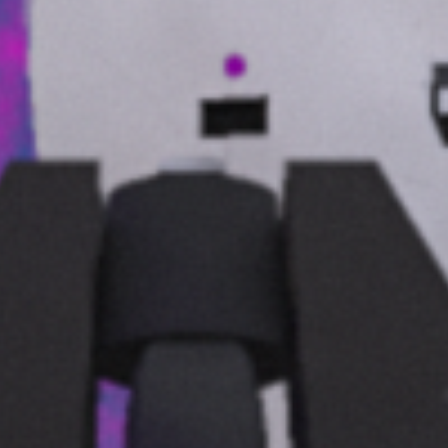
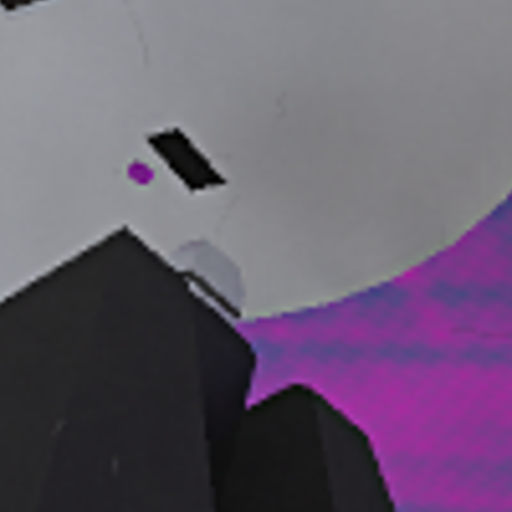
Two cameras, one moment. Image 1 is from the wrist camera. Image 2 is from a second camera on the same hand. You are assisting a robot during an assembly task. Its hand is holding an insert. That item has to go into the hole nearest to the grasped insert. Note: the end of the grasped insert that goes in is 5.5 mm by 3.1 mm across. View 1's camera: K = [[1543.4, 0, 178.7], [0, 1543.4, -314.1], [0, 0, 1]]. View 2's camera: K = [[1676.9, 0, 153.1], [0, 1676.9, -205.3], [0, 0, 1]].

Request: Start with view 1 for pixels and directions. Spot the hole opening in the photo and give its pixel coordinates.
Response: [234, 117]

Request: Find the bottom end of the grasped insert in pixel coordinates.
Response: [191, 170]

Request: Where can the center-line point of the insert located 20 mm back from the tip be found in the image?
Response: [193, 308]

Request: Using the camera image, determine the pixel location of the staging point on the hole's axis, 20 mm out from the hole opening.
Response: [280, 237]

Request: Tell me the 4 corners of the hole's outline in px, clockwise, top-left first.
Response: [200, 100], [268, 96], [267, 134], [200, 138]

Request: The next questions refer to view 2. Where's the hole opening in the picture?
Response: [185, 160]

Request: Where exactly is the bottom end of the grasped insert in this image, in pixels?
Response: [211, 254]

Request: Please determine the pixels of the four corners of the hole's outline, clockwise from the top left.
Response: [145, 138], [178, 129], [224, 182], [191, 190]

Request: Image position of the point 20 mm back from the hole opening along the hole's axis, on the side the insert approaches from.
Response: [77, 387]

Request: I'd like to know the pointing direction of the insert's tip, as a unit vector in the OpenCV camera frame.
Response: [0.28, -0.68, 0.67]

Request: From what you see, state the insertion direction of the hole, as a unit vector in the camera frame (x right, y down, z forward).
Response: [0.37, -0.59, 0.72]

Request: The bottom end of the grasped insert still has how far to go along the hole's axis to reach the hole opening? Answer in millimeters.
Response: 5.5 mm

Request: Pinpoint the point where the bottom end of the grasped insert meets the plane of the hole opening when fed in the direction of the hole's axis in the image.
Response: [237, 196]

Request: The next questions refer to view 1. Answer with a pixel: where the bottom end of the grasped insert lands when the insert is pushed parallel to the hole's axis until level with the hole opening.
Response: [182, 139]

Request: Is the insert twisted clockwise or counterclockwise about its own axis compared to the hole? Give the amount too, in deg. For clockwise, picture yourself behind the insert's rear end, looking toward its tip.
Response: 0°

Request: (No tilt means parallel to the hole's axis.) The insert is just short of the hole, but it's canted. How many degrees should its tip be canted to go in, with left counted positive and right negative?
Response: +7°

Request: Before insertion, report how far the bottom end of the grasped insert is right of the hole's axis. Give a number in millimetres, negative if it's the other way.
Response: -4.8

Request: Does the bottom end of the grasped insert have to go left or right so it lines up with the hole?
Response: right

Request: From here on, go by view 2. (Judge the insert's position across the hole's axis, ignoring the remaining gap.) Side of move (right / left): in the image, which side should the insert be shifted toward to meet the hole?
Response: Left

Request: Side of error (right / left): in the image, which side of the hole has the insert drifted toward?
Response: Right
